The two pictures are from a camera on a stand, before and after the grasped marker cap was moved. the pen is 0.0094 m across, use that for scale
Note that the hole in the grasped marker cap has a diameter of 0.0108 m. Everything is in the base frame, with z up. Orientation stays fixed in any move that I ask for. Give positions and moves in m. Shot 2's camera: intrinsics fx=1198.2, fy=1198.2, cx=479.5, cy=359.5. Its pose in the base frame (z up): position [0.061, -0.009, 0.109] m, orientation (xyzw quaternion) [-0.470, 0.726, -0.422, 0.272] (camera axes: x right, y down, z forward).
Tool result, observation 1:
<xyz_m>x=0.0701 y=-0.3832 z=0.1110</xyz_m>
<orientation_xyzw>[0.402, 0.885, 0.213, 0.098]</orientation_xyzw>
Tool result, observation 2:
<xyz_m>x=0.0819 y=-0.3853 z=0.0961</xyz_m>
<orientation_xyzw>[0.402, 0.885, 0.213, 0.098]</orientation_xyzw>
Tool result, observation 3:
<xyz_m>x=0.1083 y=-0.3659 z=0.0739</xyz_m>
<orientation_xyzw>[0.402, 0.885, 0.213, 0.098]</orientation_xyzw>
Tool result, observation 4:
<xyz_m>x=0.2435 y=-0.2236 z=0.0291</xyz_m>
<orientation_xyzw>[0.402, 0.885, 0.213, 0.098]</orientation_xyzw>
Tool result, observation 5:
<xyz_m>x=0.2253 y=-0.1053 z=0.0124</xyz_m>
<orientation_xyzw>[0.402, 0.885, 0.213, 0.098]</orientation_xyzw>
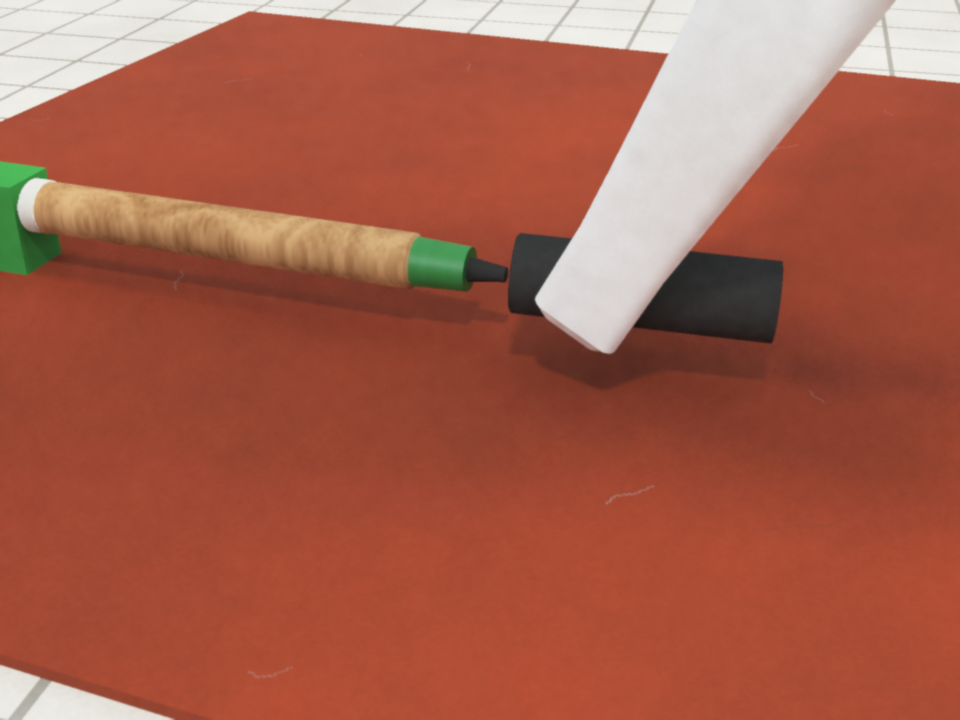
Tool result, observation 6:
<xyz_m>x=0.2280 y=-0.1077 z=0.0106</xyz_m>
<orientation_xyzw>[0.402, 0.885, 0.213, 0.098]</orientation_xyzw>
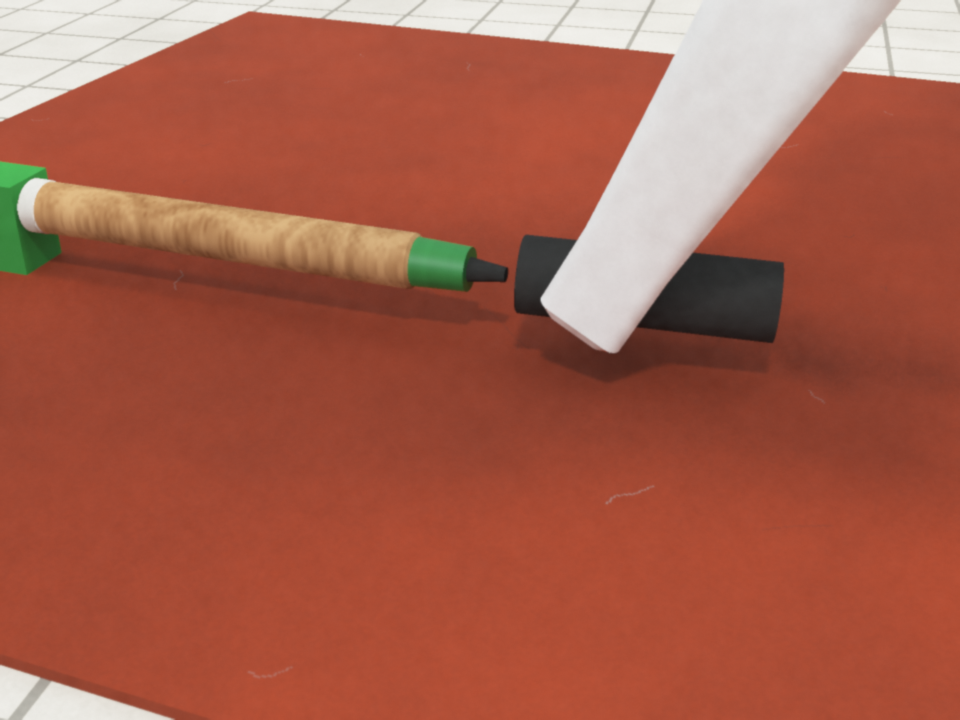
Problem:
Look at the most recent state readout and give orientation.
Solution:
[0.402, 0.885, 0.213, 0.098]
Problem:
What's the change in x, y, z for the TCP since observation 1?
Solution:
x=0.1579 y=0.2755 z=-0.1004
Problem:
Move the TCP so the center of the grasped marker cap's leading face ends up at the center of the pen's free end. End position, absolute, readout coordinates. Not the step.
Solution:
x=0.2331 y=-0.1073 z=0.0083
